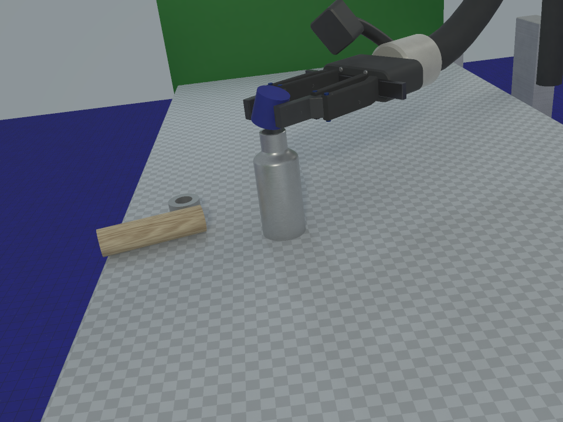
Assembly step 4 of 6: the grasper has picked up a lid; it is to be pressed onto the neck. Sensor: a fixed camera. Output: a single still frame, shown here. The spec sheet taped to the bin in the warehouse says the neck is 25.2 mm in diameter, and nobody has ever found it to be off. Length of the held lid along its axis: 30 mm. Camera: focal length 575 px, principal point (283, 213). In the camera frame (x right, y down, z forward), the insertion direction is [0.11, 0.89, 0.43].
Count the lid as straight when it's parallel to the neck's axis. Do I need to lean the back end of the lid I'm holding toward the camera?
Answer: No.
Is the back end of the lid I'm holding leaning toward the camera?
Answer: Yes.
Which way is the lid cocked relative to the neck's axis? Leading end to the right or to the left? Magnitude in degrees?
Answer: 18 degrees left
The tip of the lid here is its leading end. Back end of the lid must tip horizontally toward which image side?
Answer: Left
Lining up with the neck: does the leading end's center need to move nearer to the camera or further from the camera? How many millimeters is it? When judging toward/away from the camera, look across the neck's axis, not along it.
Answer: Can't tell exactly from this view: somewhere between 5.0 mm nearer and 9.0 mm further. A closer look or another angle would help.
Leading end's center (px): (267, 122)
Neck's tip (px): (272, 130)
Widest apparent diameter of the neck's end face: 26 px
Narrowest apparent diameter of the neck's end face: 8 px
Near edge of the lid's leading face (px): (266, 129)
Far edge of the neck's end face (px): (271, 126)
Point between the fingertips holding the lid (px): (261, 113)
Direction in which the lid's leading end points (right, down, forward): [-0.22, 0.80, 0.56]
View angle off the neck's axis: 72 degrees
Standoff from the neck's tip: 9.7 mm
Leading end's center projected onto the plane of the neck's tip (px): (268, 132)
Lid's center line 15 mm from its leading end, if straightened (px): (265, 106)
